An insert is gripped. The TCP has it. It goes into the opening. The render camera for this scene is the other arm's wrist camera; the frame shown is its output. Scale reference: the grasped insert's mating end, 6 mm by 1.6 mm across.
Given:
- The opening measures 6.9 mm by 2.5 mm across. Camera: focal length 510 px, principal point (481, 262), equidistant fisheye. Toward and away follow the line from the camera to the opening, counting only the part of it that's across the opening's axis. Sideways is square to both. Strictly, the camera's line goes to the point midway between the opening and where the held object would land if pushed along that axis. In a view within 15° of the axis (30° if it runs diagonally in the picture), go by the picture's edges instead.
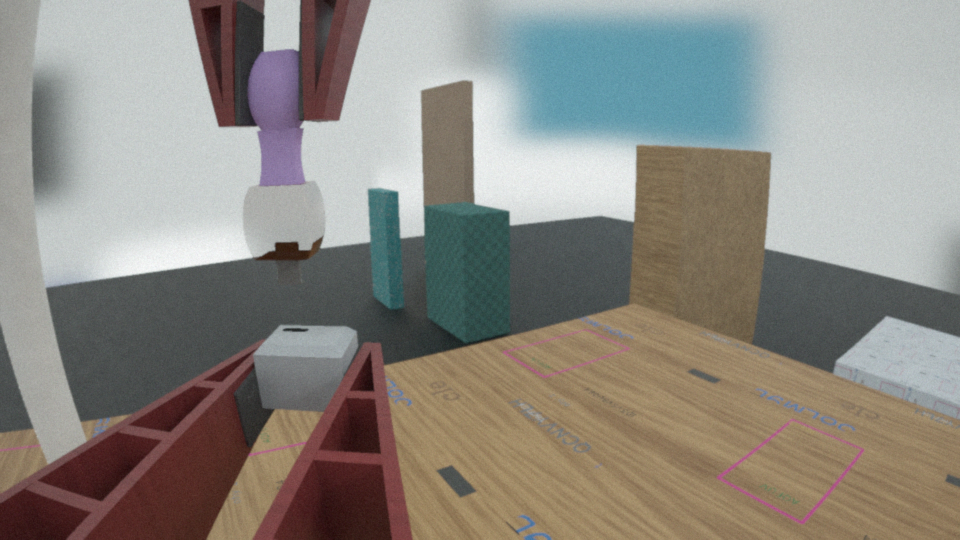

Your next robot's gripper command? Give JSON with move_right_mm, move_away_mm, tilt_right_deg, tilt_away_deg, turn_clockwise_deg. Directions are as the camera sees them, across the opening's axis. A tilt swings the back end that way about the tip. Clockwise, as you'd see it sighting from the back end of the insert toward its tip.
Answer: {"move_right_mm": 0.1, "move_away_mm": 0.2, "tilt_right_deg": 0, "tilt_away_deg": 0, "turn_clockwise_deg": 0}

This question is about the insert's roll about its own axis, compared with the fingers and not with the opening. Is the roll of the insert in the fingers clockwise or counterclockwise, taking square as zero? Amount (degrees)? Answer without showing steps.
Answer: clockwise, 1 degree

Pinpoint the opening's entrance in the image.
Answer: (295, 329)

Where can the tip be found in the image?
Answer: (290, 283)

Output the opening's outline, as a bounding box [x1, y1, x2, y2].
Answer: [282, 327, 308, 332]

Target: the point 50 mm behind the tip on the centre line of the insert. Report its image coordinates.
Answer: (279, 68)

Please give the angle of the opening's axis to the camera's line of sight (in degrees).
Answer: 70 degrees

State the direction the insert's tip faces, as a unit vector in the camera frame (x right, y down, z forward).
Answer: [0.00, 0.97, 0.24]

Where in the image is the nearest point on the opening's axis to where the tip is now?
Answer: (290, 283)

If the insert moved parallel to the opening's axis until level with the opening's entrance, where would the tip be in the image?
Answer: (295, 330)
